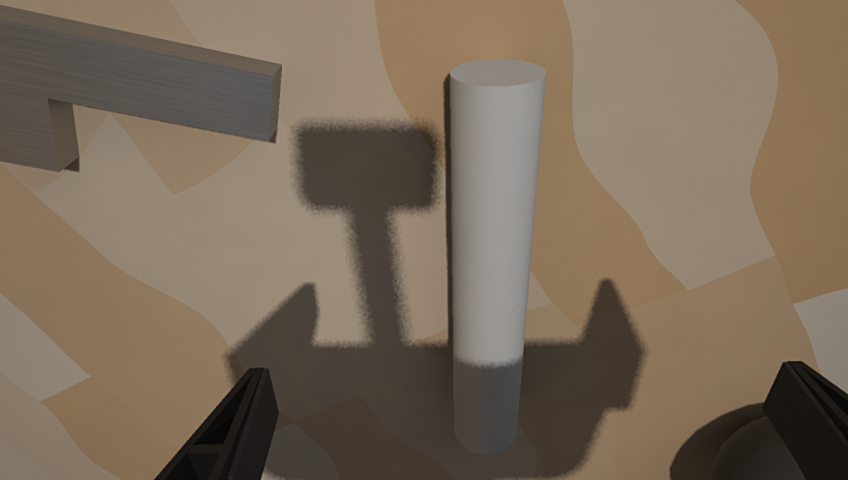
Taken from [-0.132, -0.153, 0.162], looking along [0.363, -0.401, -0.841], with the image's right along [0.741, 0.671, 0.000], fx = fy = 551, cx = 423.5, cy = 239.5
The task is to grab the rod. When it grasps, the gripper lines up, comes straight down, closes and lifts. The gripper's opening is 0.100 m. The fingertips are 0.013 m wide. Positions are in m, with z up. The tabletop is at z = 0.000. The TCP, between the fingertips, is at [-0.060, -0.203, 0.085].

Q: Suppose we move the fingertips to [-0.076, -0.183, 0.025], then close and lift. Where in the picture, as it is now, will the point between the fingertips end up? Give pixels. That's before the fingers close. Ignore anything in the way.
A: [503, 151]

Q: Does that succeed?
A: No.
